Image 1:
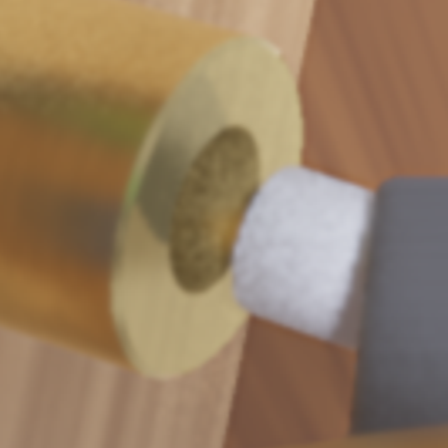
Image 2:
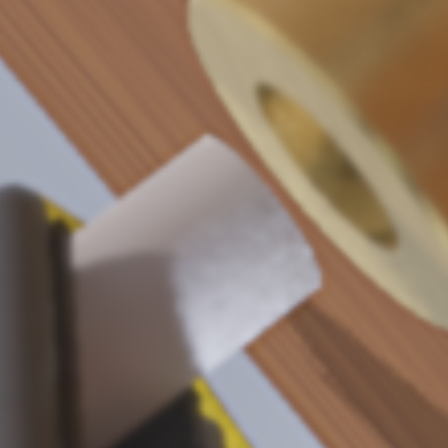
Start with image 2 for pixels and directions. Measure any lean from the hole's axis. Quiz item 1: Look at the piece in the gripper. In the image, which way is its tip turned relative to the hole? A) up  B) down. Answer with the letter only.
B
